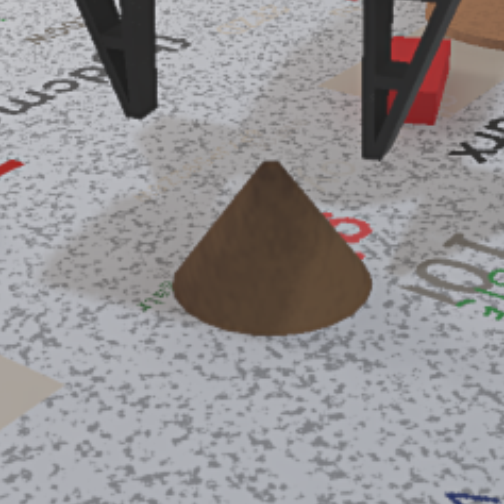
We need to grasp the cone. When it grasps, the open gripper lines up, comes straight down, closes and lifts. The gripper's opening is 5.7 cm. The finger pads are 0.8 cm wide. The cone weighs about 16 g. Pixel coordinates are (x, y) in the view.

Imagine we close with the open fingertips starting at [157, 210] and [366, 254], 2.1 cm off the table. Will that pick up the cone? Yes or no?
No
